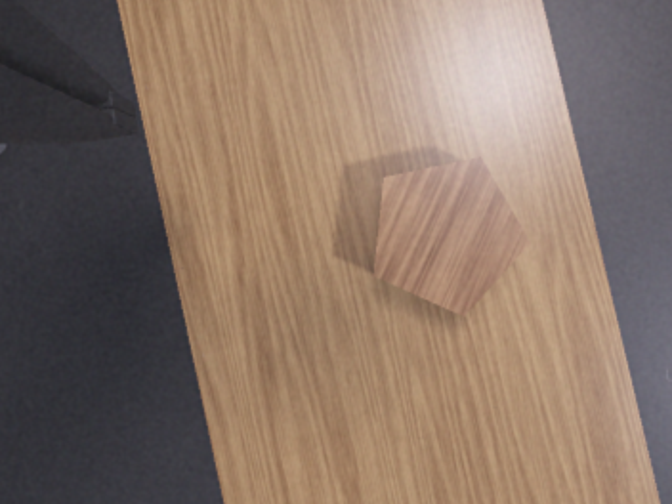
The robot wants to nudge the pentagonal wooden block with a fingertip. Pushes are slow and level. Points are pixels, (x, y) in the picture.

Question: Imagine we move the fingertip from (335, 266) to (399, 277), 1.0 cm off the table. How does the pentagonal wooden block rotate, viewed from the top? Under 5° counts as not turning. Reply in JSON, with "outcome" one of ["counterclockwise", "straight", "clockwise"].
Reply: {"outcome": "counterclockwise"}

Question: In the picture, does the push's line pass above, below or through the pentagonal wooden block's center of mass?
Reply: Below it

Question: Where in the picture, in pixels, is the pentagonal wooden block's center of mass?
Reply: (445, 234)

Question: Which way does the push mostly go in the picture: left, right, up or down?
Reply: right
